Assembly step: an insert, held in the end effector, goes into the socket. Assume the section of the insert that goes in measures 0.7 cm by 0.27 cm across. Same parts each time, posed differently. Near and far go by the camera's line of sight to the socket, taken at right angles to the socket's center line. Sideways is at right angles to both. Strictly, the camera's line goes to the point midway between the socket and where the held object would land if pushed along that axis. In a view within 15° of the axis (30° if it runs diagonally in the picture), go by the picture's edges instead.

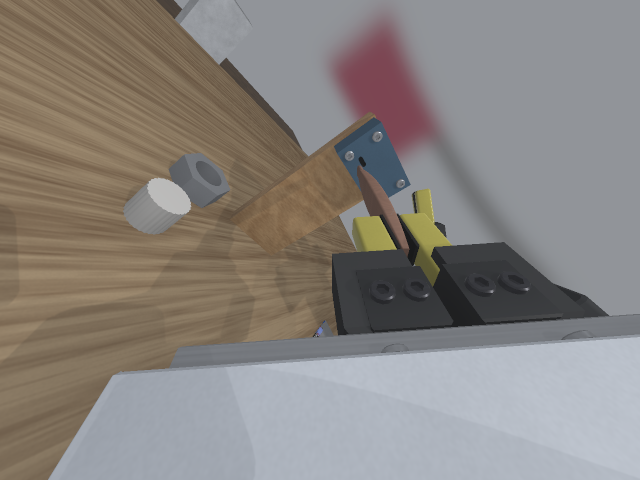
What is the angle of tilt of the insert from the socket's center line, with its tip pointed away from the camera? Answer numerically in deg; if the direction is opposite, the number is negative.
0
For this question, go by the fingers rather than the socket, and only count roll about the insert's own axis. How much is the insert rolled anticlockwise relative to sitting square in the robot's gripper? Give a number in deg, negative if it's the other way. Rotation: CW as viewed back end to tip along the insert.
0
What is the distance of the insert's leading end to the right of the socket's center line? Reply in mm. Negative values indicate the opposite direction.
-4.3
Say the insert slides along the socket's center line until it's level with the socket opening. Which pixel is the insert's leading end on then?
(357, 167)

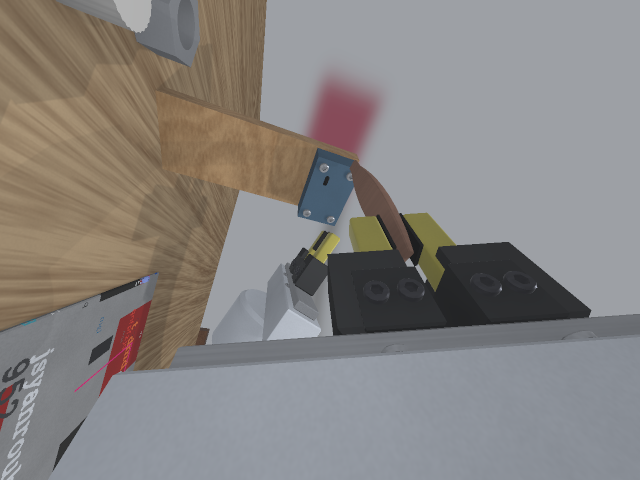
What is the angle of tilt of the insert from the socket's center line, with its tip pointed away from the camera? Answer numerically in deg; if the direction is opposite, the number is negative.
-2
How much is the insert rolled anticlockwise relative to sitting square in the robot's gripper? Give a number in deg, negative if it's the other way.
-27
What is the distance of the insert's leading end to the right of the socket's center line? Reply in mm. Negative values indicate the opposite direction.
18.9
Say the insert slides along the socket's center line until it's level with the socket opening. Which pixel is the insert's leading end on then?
(351, 161)

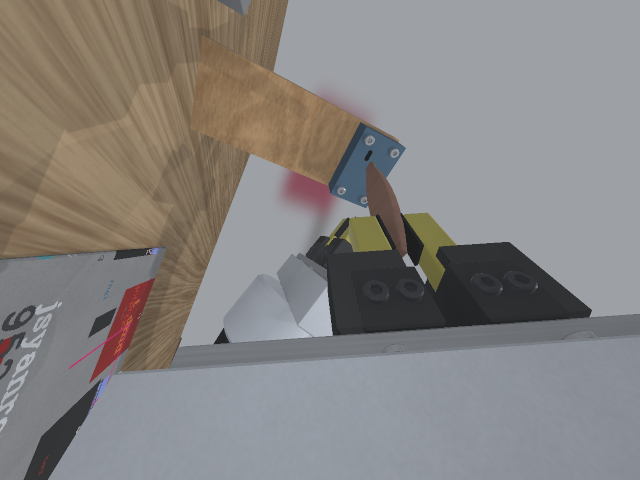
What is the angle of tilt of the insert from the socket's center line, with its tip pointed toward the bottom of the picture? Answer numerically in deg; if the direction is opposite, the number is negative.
-3
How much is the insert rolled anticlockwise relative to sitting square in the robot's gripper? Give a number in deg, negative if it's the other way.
-27
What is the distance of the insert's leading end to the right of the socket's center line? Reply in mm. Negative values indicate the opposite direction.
-1.4
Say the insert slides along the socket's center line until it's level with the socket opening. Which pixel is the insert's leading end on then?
(365, 160)

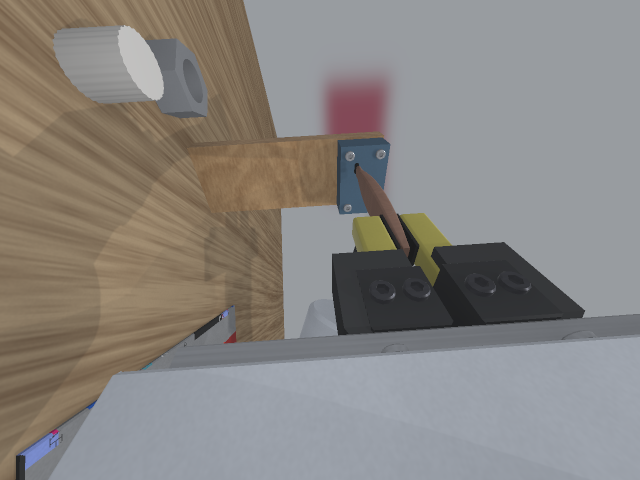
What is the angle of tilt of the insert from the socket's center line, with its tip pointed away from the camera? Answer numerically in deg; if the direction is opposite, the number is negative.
0
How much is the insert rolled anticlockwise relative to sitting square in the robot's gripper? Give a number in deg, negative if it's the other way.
0
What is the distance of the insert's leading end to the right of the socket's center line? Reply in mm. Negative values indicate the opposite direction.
0.0
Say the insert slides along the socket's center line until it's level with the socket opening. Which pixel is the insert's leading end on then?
(356, 168)

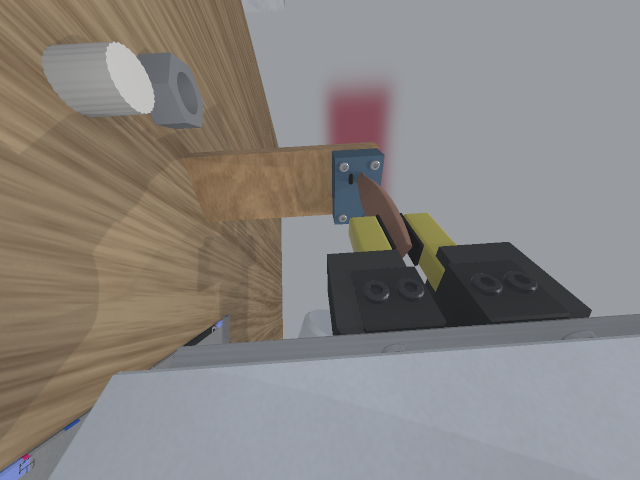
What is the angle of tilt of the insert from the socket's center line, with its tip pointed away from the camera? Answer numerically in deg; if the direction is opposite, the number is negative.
3
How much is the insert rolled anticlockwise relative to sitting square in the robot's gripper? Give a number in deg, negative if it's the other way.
-28
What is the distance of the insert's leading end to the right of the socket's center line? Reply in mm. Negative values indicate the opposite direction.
5.5
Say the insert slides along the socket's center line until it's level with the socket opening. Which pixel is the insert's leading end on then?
(360, 177)

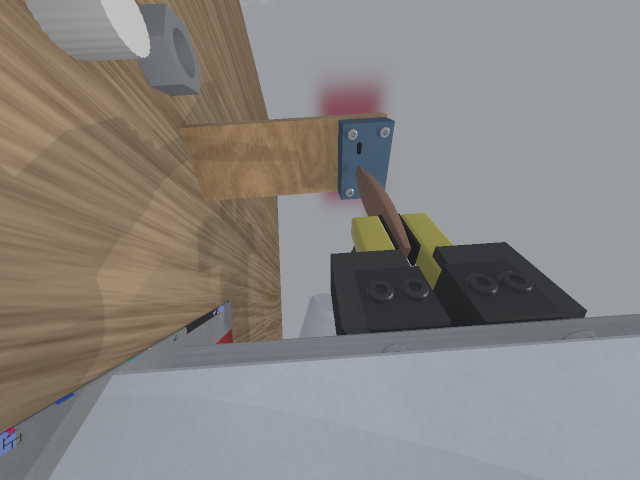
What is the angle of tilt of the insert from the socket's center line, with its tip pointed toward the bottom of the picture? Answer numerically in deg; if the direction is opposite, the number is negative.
-1
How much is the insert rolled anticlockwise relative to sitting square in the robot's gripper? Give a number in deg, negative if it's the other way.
-11
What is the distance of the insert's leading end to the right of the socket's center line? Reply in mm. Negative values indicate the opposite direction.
-0.3
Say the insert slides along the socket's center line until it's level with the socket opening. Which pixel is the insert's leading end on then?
(356, 168)
